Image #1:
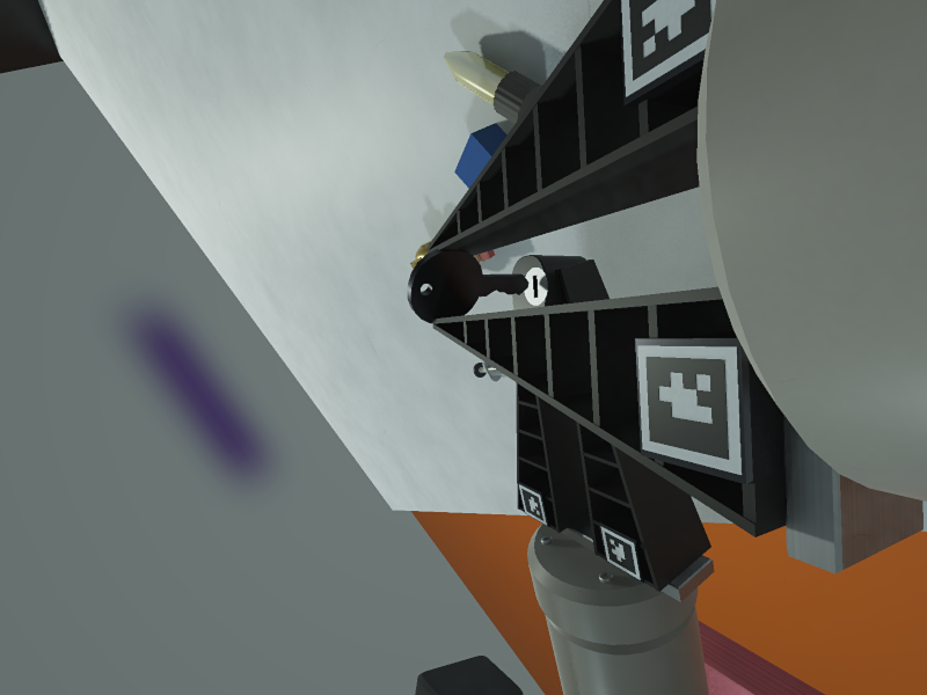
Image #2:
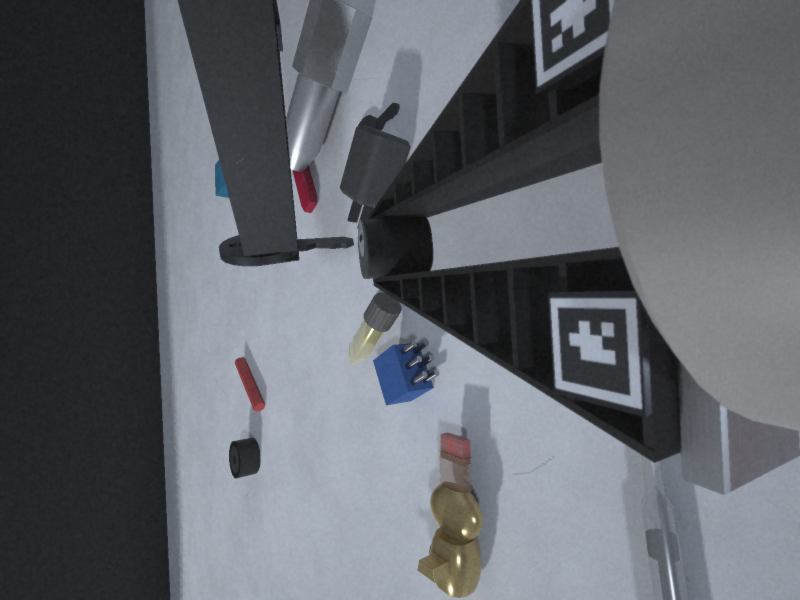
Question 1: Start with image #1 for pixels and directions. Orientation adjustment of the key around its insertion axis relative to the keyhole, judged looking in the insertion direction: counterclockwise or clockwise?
counterclockwise
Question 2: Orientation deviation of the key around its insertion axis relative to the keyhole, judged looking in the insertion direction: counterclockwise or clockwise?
clockwise
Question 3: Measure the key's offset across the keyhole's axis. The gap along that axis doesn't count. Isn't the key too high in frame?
Yes
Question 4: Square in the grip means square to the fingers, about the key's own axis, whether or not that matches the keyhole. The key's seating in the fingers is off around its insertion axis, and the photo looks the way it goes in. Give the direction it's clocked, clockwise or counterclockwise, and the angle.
clockwise, 29.8°
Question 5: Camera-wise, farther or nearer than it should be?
Farther
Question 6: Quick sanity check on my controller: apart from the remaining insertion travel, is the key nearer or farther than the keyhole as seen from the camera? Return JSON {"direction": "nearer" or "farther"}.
{"direction": "farther"}
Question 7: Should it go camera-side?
Yes.
